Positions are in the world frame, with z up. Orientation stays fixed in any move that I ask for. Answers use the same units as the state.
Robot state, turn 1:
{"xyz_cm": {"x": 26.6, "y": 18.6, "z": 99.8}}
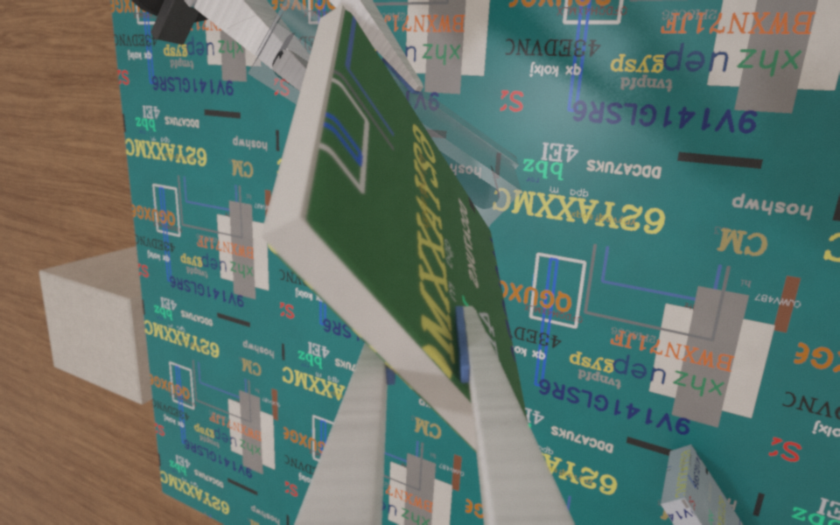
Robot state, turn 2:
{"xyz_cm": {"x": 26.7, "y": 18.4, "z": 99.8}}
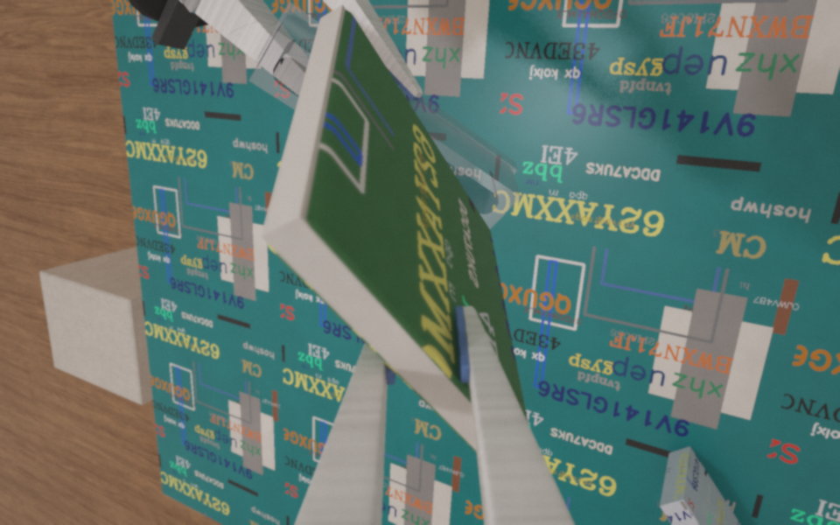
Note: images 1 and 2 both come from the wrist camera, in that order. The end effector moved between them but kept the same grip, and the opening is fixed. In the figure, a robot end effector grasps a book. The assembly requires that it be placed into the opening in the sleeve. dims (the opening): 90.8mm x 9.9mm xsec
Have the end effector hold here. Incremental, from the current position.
{"x": 0.0, "y": 0.0, "z": 0.0}
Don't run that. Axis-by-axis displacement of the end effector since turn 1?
{"x": 0.1, "y": -0.2, "z": 0.0}
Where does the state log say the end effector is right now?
{"x": 26.7, "y": 18.4, "z": 99.8}
